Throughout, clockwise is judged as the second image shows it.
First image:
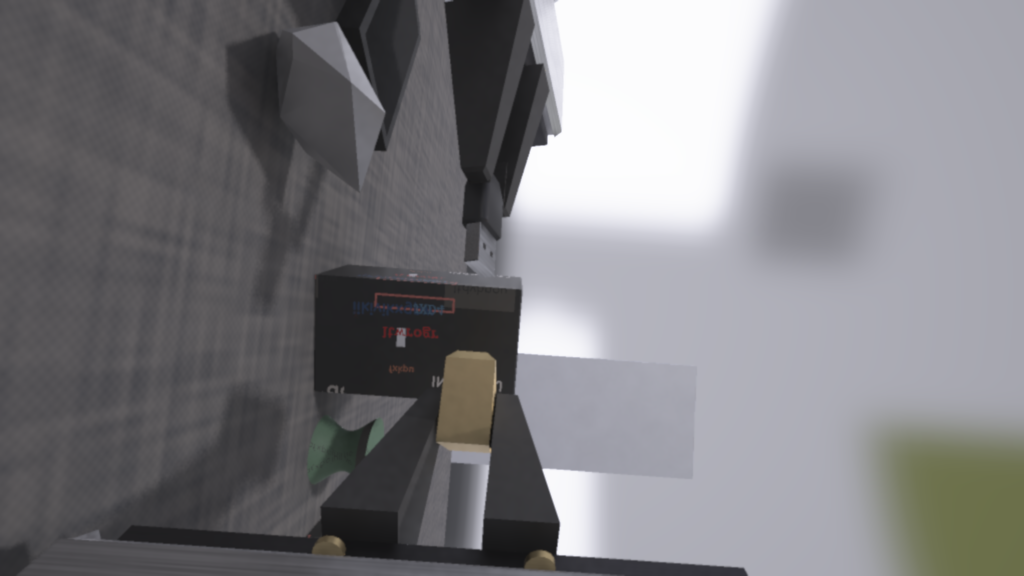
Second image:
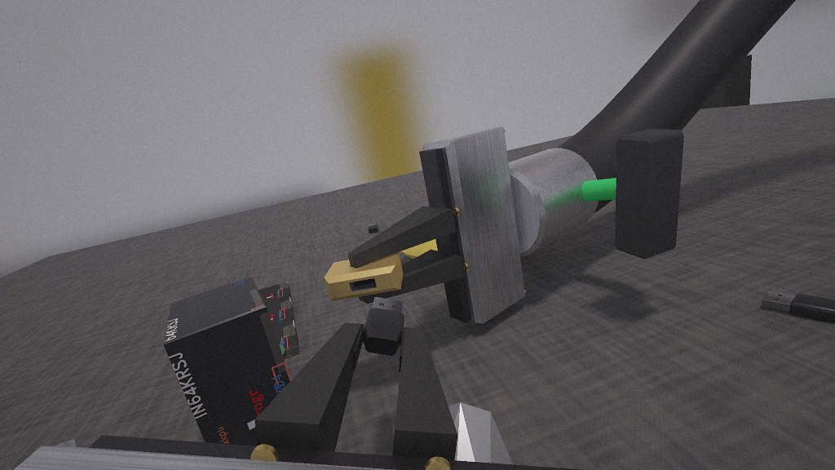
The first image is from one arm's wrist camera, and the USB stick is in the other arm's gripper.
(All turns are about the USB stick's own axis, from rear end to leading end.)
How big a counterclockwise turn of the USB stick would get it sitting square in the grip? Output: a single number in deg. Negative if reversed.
6
